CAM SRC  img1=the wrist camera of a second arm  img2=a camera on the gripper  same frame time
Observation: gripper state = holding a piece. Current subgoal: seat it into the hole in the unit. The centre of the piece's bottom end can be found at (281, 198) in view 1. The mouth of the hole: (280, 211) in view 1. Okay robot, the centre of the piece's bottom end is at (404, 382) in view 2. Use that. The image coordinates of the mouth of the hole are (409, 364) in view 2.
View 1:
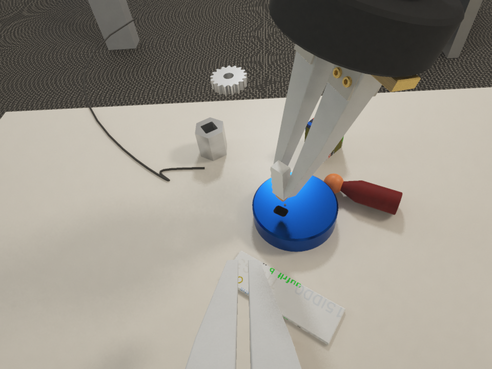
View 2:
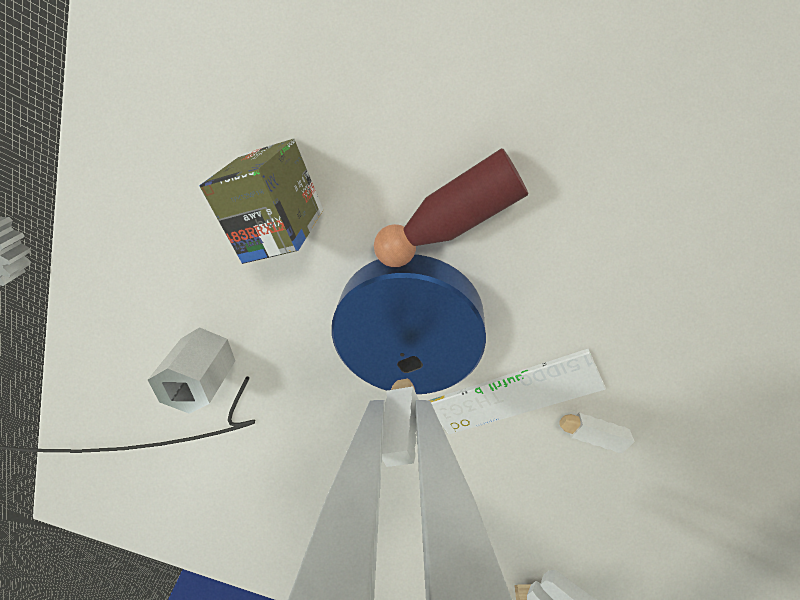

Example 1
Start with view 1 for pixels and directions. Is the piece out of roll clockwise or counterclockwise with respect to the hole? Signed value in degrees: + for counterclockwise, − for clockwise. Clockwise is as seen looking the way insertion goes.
-13

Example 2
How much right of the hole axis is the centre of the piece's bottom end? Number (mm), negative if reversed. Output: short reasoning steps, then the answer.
Tip at (281, 198), hole at (280, 211)
Gap along the axis ≈ 14.0 mm
Pushed straight in, it lands at (282, 208)
Its miss has a component of 1.2 px right
Scale that way ≈ 1.23 px/mm
Offset = 1.2 / 1.23 = 1.0 mm
Answer: 1.0

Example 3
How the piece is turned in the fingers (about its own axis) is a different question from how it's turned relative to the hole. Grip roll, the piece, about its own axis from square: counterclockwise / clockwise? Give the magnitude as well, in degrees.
18° counterclockwise

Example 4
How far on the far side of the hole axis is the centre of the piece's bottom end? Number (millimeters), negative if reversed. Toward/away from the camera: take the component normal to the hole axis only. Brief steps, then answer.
View 1: tip at (281, 198), hole at (280, 211)
View 2: tip at (404, 382), hole at (409, 364)
Let g be the gap along the axis, d the offset away from view 1's camera, and s the offset to the right in view 1
s ≈ 1.0 mm
In view 1 it looks 9.9 mm out along the axis: 0.57 g + 0.82 d = 9.9
In view 2 it looks 8.1 mm out along the axis: 0.68 g - 0.32 d - 0.67 s = 8.1
Solving: g = 14.0 mm, d = 2.3 mm
Answer: 2.3

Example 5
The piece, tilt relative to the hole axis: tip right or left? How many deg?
1° right

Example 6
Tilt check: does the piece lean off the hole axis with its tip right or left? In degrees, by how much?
1° right
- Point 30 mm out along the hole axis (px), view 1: (280, 188)
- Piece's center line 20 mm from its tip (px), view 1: (281, 183)
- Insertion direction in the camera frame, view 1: [0.09, 0.64, 0.76]
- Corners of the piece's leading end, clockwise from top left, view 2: (396, 380), (409, 378), (412, 384), (399, 386)
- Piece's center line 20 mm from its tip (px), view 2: (400, 419)
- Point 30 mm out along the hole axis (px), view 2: (404, 413)
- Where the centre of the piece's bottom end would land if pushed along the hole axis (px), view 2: (406, 361)

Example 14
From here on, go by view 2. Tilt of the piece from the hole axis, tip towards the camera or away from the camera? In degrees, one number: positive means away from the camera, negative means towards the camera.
-2
